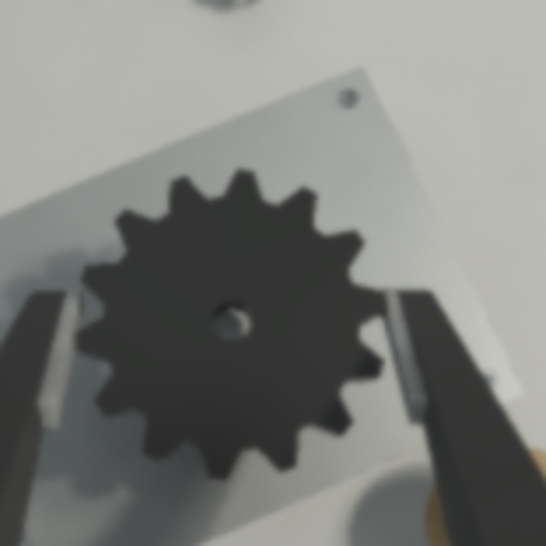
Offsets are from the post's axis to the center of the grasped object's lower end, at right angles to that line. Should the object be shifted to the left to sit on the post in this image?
Yes

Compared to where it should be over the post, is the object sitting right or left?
right

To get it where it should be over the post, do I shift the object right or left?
left
